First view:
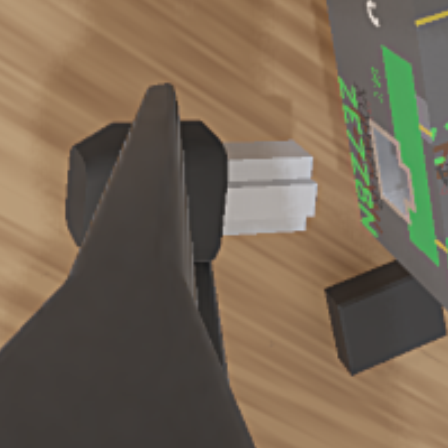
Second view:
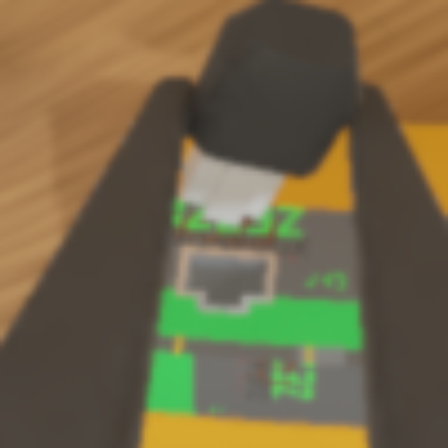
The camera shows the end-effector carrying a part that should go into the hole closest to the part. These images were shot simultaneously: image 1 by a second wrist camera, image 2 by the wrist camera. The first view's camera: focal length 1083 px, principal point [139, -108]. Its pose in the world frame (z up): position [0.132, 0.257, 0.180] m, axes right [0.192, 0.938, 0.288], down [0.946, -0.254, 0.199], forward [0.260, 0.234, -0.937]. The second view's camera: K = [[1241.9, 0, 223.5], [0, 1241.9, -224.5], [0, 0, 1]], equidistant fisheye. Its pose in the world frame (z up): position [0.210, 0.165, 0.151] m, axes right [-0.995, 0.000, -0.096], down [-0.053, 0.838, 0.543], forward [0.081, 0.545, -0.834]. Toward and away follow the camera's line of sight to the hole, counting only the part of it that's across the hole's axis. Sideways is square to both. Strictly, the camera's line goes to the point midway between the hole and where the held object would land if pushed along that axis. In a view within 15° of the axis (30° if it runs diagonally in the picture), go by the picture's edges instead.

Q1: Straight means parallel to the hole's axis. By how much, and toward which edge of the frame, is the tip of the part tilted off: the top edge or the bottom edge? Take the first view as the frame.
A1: 14° toward the bottom edge

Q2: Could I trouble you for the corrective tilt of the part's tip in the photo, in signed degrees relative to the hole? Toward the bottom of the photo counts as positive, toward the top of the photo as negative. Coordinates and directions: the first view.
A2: -14°
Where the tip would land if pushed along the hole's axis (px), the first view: [370, 160]
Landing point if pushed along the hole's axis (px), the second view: [222, 239]

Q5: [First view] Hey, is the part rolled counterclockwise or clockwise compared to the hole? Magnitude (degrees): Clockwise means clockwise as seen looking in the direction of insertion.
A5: Counterclockwise, 3°
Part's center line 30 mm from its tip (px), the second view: [293, 58]

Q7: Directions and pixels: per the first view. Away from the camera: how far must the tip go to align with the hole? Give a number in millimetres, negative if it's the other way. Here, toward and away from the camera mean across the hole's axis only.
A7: -5.9

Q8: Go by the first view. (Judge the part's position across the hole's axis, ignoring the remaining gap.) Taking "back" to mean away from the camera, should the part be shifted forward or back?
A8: forward
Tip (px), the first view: [300, 184]

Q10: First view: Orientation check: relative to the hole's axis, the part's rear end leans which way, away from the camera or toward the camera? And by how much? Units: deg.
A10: Toward, 10°
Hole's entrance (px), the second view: [226, 274]
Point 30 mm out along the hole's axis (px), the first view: [202, 237]
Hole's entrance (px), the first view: [389, 170]
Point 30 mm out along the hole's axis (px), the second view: [226, 144]

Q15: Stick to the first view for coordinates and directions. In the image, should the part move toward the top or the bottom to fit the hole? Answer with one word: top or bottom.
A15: bottom
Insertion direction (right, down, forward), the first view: [0.94, -0.25, 0.23]
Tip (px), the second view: [221, 191]
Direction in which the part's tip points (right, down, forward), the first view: [0.95, 0.04, 0.31]
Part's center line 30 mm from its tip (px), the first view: [110, 193]
